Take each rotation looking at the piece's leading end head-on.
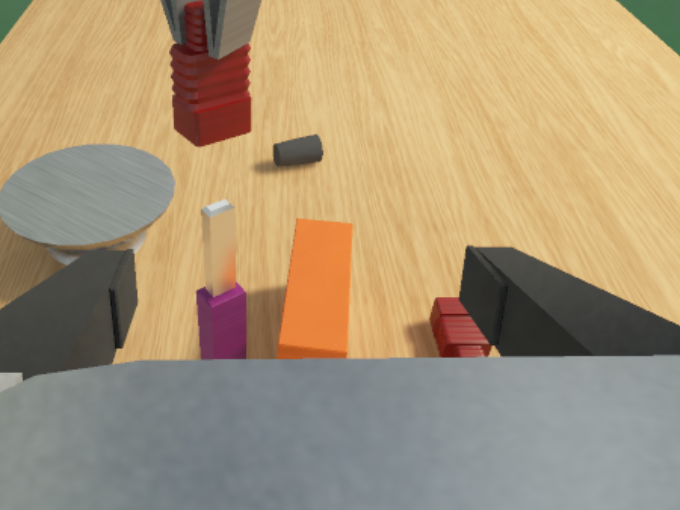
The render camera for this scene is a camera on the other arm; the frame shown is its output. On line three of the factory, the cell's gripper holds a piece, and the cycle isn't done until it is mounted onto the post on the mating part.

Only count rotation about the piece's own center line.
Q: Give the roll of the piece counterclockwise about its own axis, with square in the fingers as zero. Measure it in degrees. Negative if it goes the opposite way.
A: 16.9
